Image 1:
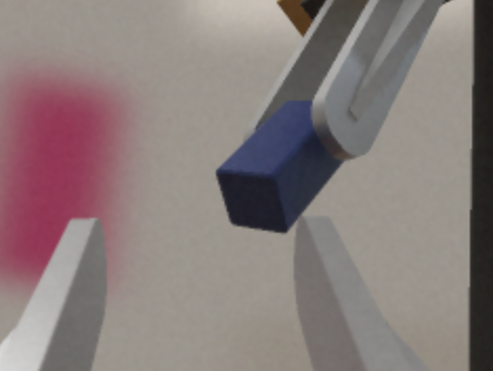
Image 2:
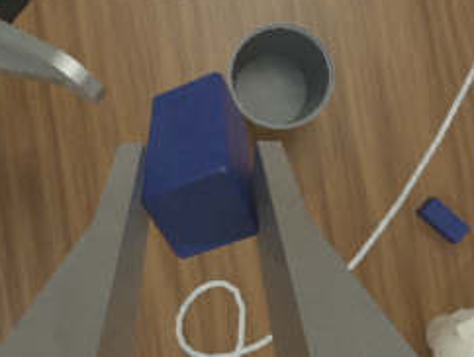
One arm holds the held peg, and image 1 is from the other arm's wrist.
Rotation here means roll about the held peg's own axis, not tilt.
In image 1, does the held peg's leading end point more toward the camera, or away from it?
Toward
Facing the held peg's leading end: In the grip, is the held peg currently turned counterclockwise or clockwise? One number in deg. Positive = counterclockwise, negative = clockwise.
-24
